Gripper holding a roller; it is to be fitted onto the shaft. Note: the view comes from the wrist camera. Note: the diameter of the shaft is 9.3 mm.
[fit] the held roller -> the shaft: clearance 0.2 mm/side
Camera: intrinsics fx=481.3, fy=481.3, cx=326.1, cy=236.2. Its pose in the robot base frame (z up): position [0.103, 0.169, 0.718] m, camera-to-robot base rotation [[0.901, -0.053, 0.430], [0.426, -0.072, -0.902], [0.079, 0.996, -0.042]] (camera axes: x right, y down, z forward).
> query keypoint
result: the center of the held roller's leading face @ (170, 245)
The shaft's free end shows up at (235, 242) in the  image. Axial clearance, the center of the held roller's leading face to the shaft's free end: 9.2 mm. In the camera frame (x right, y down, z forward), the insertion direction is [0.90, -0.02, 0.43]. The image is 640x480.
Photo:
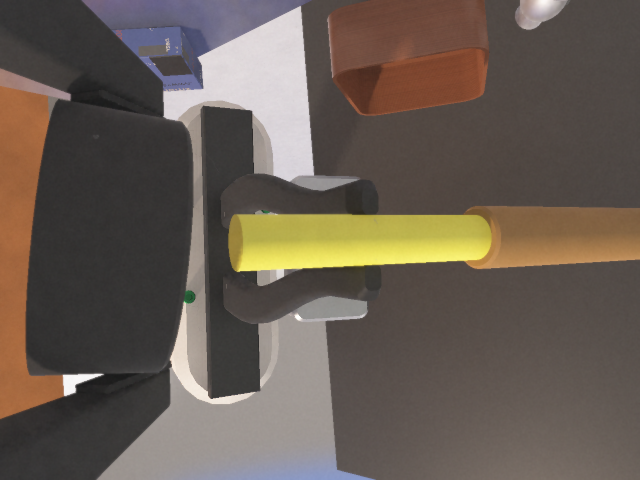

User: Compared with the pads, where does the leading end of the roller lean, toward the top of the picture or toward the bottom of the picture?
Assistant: Down

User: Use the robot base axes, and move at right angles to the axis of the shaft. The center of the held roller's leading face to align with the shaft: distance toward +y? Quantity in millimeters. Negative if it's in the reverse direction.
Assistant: 6

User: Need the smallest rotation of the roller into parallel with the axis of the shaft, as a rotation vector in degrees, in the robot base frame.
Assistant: [0, 6, 0]

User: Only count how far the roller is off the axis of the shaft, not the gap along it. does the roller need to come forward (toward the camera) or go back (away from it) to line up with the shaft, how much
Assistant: forward, 6 mm

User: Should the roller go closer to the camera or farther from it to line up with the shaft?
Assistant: Closer

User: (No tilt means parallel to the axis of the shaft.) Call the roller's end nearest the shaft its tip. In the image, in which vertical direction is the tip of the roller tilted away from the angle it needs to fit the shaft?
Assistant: Down

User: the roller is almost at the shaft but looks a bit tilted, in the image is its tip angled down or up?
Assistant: its tip is angled down.

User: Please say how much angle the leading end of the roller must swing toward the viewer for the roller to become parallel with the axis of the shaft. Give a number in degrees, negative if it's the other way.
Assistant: 0

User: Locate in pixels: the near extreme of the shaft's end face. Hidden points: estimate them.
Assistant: (243, 242)

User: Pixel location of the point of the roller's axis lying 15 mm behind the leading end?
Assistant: (69, 237)

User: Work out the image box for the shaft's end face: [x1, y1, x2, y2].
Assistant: [228, 214, 243, 271]

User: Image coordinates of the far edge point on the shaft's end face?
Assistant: (228, 243)

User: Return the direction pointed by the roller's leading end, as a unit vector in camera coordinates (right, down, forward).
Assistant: [0.90, 0.09, 0.42]

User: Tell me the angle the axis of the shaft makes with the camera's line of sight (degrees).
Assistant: 75°

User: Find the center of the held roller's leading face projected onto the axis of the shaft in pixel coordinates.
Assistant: (176, 244)

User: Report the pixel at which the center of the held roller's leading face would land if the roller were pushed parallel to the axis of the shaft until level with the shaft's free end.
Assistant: (226, 244)
